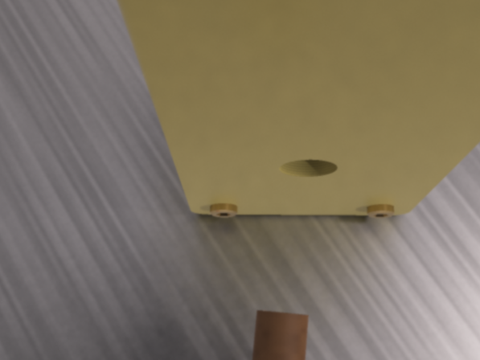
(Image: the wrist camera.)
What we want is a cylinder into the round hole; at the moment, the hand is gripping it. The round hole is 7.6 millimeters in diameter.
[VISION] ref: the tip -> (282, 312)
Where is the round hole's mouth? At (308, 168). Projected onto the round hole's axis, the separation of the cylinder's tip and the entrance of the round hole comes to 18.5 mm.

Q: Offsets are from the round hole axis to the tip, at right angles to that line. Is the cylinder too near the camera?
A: Yes
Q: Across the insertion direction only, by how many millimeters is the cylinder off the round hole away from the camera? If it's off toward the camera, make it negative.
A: -5 mm
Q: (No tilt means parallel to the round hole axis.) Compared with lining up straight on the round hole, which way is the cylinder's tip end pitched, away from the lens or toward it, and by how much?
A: Toward the lens, 5°
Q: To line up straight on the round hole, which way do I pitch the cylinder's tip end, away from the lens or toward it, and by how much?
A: Away from the lens, 5°
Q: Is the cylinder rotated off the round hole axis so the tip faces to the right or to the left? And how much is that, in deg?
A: Right, 6 deg
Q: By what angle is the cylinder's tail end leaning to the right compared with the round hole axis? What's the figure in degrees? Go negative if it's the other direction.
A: -6
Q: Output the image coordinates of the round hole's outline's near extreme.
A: (308, 159)
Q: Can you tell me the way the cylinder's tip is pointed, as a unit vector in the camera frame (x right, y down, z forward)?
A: [0.10, -0.96, 0.27]
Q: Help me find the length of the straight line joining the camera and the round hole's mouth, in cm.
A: 8.5 cm
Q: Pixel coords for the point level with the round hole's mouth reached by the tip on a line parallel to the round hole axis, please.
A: (281, 157)
